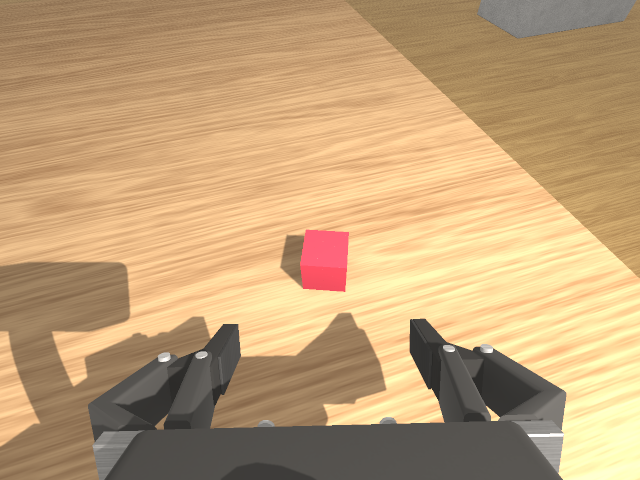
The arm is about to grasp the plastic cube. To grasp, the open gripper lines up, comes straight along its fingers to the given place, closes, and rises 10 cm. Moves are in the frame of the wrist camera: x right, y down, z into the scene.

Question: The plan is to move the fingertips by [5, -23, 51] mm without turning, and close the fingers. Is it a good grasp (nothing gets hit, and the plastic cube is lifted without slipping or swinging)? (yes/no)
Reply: no

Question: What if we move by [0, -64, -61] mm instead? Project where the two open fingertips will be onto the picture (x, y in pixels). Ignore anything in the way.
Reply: [194, 197] and [460, 189]

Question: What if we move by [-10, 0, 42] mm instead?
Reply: [239, 319] and [375, 316]
